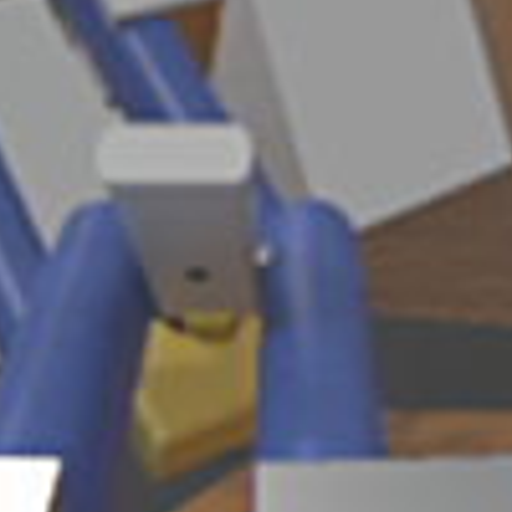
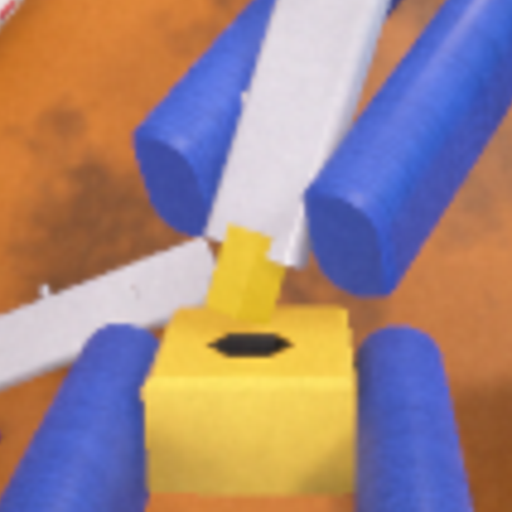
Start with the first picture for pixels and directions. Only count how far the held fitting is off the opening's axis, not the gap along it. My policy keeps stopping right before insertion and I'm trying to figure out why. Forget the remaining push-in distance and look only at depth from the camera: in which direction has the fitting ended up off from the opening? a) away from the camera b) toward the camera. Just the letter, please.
b
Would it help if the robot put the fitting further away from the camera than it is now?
Yes
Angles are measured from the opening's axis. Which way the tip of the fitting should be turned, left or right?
It should be turned to the left.
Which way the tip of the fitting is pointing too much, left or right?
It points too much to the right.
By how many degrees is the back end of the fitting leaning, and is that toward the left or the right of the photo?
8°, toward the left.
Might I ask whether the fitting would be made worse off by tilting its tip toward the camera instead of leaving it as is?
No
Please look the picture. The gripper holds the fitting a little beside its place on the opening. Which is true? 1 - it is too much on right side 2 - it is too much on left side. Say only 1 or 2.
1
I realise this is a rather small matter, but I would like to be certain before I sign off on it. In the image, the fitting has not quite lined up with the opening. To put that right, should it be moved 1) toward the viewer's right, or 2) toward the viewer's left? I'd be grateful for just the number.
2
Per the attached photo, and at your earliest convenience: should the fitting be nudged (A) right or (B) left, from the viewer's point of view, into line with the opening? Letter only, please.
B
